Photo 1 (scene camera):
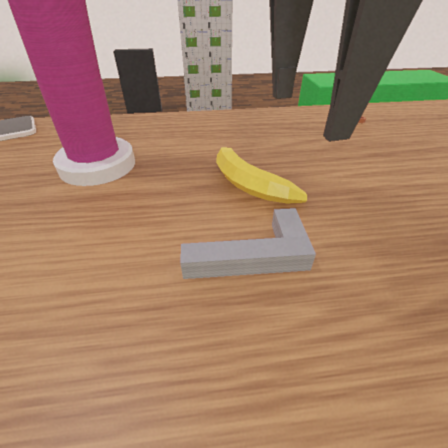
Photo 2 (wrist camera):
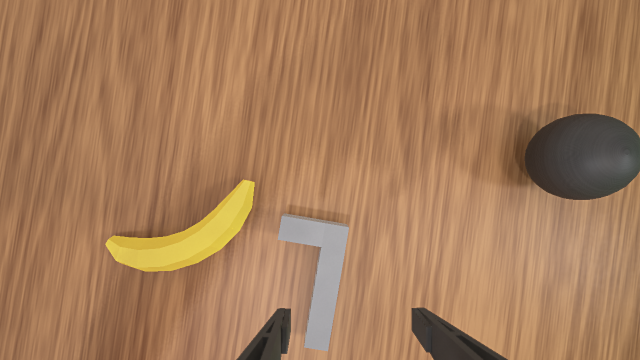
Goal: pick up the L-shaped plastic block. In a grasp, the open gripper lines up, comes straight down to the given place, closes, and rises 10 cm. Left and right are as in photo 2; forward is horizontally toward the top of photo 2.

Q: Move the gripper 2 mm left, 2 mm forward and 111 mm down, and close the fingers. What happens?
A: It's held firmly, and lifts cleanly.

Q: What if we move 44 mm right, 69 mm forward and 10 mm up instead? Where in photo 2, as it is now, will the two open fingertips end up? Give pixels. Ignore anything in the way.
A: (396, 159) and (524, 160)

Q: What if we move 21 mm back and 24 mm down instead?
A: (295, 336) and (395, 336)

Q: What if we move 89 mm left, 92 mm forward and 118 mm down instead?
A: (200, 146) and (261, 146)

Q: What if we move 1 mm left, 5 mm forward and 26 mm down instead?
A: (292, 286) and (391, 285)

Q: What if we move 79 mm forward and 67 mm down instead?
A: (299, 156) and (376, 156)

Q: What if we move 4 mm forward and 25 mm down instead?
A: (295, 289) and (394, 289)

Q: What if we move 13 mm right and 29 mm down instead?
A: (320, 292) and (416, 292)

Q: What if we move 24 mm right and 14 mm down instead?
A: (342, 305) and (449, 305)
